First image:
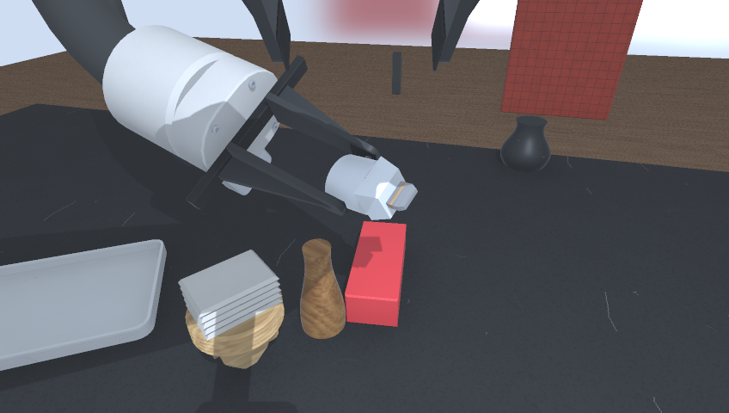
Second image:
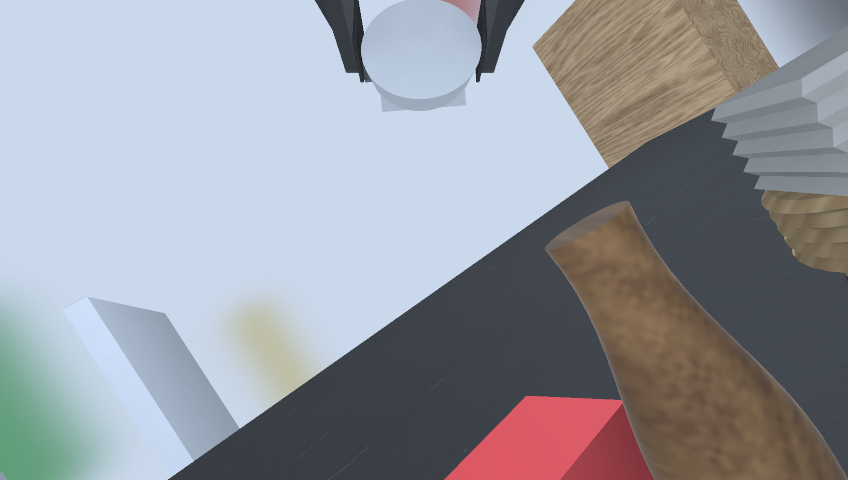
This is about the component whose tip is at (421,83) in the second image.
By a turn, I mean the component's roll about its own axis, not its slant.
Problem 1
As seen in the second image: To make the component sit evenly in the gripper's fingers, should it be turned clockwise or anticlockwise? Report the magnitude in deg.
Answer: 4.4° clockwise
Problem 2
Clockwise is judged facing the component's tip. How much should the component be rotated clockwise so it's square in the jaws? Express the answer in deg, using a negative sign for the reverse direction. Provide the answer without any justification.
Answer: -4.4
